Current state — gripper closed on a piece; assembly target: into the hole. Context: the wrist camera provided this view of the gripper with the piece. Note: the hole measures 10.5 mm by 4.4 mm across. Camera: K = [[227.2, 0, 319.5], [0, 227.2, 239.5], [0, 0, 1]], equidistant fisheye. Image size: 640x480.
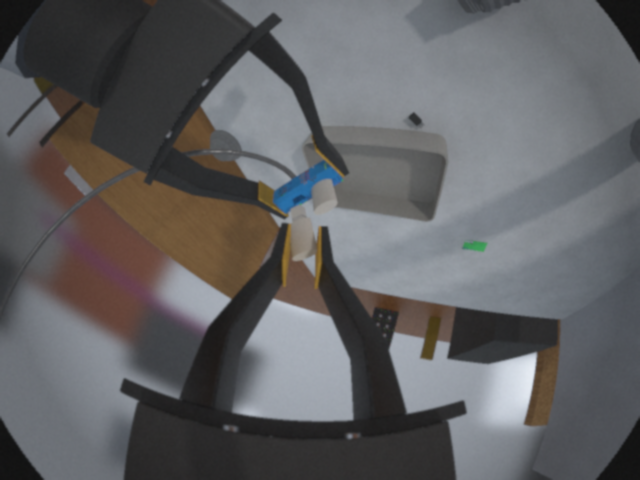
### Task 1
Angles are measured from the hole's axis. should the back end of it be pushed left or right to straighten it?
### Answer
left
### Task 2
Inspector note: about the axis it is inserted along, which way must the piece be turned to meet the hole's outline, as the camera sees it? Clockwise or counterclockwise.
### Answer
counterclockwise
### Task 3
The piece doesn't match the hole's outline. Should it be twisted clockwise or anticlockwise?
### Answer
anticlockwise
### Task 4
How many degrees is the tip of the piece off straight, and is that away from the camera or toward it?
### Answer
7°, toward the camera
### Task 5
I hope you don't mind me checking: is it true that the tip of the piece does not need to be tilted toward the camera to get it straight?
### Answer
Yes
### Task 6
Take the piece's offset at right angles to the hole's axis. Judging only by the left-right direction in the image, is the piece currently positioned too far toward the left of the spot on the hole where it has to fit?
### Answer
Yes
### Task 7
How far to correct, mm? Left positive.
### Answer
-1.5 mm
